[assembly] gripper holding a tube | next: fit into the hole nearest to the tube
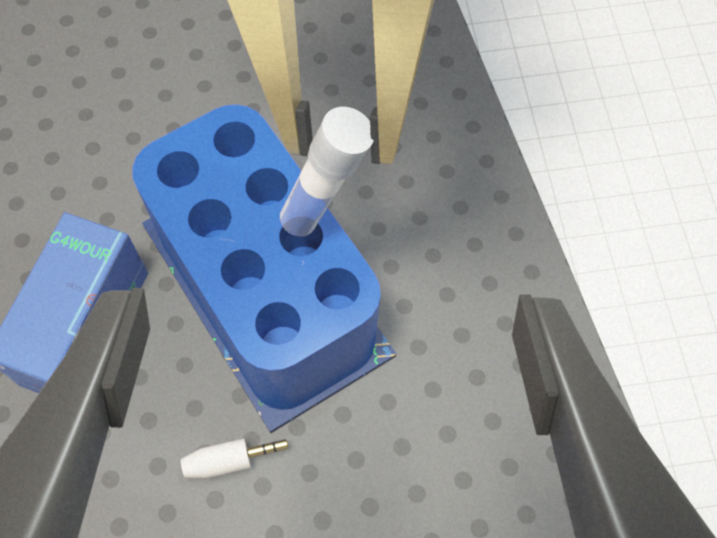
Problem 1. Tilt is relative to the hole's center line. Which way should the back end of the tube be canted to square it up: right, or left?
It should be canted left.

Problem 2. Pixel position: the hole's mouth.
(301, 236)

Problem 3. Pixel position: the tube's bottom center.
(297, 220)

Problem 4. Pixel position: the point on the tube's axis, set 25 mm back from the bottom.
(320, 179)

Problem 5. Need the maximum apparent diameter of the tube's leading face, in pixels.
34

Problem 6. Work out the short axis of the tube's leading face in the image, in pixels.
28

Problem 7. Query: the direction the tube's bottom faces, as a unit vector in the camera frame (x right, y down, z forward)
[-0.29, 0.36, 0.89]

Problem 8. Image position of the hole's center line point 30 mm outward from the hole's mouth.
(296, 188)

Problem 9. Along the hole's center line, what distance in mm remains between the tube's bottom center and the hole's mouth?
9.8 mm

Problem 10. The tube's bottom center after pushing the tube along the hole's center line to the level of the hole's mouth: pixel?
(298, 235)

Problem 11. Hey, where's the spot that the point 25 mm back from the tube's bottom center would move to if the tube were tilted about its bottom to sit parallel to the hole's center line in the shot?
(292, 178)
